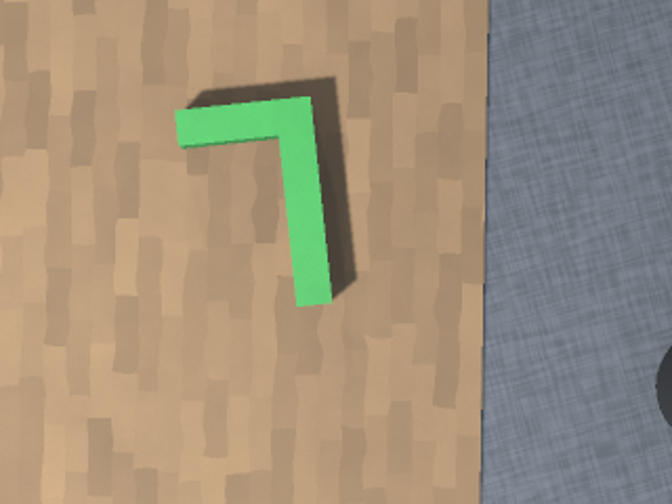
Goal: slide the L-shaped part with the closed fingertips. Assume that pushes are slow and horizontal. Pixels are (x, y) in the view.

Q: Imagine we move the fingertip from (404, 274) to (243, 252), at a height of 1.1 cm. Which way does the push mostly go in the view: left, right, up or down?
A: left

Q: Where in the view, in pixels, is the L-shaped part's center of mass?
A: (279, 176)

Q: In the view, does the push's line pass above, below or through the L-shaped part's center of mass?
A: Below it

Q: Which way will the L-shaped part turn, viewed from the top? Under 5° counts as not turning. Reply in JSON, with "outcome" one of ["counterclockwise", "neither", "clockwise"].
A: {"outcome": "clockwise"}
